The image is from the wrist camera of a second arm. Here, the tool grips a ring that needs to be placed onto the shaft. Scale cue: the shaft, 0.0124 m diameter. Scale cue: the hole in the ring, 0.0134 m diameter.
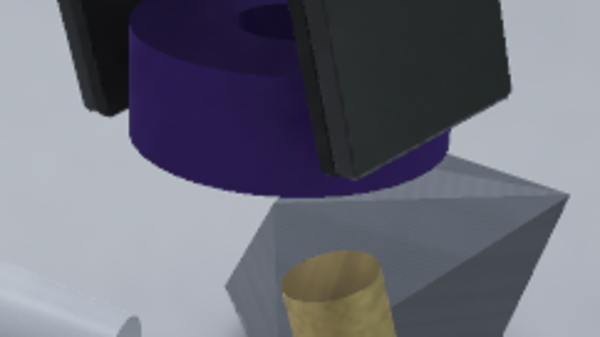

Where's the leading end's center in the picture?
(288, 134)
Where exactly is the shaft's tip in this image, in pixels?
(330, 275)
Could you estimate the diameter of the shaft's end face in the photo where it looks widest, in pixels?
102
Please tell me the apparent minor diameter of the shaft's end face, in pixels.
47
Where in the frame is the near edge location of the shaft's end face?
(336, 299)
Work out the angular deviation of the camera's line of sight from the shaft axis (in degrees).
62
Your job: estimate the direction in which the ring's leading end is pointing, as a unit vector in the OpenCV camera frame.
[-0.01, 0.89, 0.45]
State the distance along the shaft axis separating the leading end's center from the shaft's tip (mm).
19.1
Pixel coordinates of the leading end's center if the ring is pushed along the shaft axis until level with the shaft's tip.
(322, 274)
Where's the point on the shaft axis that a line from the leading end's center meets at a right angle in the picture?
(296, 135)
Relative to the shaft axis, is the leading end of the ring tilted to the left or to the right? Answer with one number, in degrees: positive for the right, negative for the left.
-15
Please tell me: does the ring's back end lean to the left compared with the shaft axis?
no
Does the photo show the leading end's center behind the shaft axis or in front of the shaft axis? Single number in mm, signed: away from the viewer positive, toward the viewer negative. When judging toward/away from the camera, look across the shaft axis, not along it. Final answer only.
0.8
